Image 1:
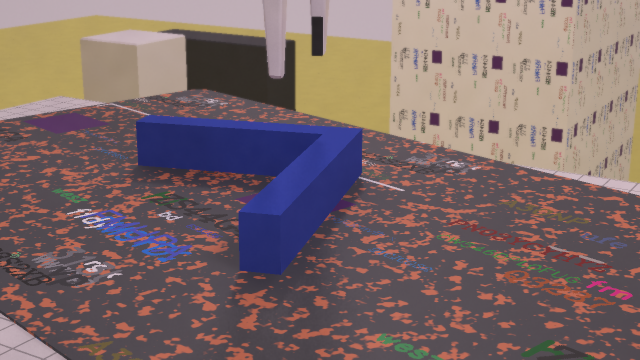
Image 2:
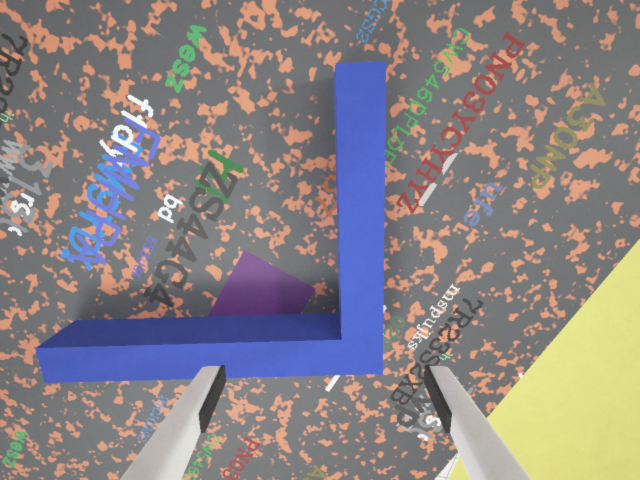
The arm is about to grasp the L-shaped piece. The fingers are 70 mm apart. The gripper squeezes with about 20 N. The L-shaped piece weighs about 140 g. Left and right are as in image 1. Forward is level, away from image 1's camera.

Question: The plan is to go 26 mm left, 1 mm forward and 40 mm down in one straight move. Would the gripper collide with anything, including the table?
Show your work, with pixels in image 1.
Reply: Path of the gripper's tip: (299, 65) to (255, 132)
Height above the table: 70 mm to 30 mm
Nothing is in the way.
Answer: No
